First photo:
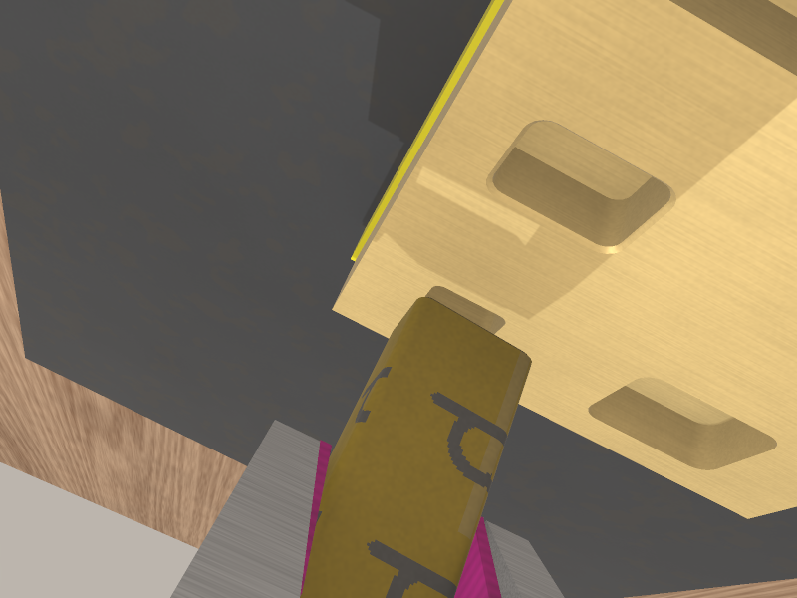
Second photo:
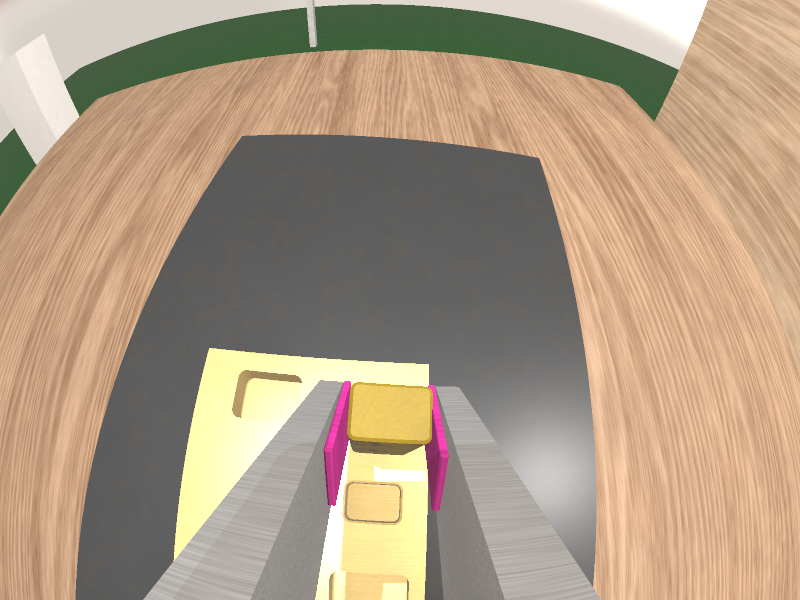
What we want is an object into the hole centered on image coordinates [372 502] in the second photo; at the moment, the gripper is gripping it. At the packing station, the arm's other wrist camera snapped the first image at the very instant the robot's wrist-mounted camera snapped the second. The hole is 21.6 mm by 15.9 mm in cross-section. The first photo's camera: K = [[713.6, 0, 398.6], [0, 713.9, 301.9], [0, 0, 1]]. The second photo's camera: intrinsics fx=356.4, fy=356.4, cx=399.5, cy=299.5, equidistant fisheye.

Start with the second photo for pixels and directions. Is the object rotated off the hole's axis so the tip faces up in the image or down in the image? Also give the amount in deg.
3.5 degrees up

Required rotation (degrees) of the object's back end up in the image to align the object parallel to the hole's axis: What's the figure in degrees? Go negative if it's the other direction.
+3.5

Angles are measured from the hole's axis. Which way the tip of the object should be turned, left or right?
It should be turned to the right.

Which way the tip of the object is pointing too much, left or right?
It points too much to the left.

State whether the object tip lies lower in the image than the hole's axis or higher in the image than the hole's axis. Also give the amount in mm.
25.4 mm higher

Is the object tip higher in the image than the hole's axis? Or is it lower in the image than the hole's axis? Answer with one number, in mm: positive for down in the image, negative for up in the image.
-25.4

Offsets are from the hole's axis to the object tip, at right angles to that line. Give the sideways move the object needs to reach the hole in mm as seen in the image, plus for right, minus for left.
-2.8 mm

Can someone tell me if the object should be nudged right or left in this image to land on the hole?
It should be nudged left.
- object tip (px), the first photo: (461, 343)
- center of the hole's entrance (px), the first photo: (576, 192)
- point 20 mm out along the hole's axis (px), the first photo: (545, 303)
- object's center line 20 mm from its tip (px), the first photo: (416, 450)
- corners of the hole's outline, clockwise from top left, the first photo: (538, 117), (679, 196), (609, 255), (484, 188)
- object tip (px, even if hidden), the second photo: (380, 434)
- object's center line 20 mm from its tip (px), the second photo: (383, 427)
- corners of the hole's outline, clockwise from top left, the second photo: (346, 481), (401, 484), (399, 523), (343, 520)
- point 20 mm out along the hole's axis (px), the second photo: (370, 503)
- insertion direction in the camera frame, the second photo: [-0.04, 0.53, 0.85]
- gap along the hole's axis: 15.0 mm
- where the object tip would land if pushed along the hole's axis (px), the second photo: (380, 441)
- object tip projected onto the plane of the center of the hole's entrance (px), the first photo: (485, 272)

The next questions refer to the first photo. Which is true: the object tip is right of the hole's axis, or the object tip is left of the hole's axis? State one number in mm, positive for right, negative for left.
-9.5
